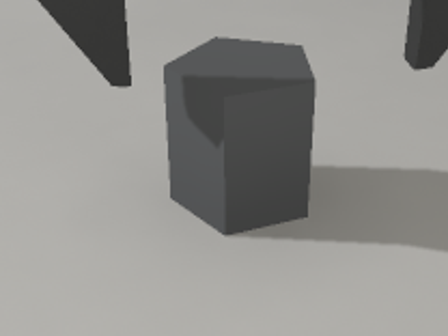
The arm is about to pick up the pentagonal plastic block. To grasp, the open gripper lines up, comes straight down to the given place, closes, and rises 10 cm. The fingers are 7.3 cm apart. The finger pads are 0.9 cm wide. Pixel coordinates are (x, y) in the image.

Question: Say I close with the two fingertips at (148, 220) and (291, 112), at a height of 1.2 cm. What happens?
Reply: It's held firmly, and lifts cleanly.
